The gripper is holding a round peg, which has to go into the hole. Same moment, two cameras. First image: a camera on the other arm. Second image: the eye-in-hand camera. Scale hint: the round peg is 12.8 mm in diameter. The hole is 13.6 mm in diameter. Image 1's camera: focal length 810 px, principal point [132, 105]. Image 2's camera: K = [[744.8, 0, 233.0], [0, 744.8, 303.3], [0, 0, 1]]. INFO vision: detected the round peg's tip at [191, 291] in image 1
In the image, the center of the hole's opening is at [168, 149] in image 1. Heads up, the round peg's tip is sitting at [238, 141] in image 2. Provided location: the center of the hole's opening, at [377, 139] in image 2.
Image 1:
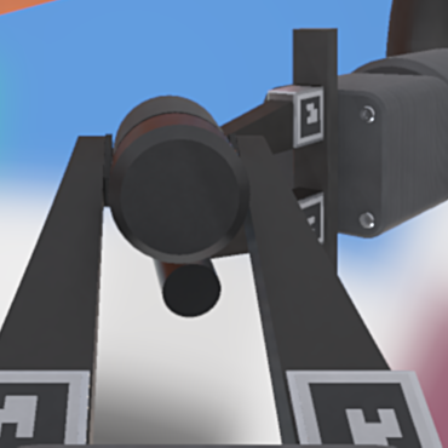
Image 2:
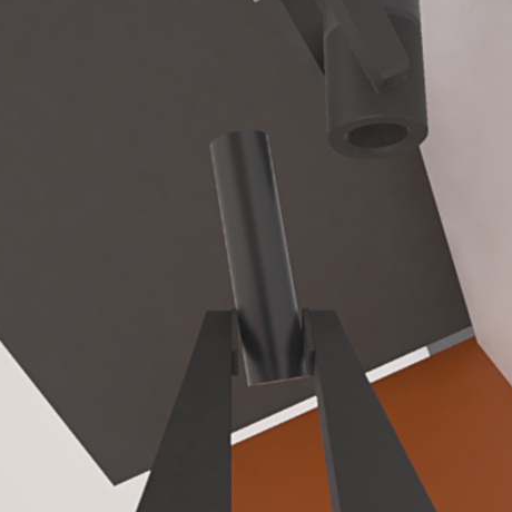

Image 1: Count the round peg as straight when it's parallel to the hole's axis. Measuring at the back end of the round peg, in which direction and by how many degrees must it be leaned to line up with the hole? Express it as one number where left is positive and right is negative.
-3.7°
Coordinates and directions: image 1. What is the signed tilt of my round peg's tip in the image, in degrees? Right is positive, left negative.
3.7°
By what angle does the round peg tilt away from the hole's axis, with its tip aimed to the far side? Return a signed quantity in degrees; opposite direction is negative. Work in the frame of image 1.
9.6
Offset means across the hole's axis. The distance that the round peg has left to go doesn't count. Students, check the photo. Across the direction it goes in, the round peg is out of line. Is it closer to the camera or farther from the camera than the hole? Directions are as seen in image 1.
Farther
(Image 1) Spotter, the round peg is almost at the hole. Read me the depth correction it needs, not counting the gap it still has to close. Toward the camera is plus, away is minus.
+31.4 mm
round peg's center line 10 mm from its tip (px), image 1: [184, 268]
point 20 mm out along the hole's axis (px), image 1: [164, 133]
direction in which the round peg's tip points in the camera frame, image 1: [0.10, 0.28, -0.96]
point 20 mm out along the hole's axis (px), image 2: [381, 223]
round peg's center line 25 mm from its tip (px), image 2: [257, 252]
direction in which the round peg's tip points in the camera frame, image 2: [-0.16, -0.98, 0.13]
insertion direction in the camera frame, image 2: [0.00, -0.97, 0.23]
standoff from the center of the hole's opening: 2.4 mm
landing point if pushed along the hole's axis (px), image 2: [238, 131]
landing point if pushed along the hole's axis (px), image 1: [192, 295]
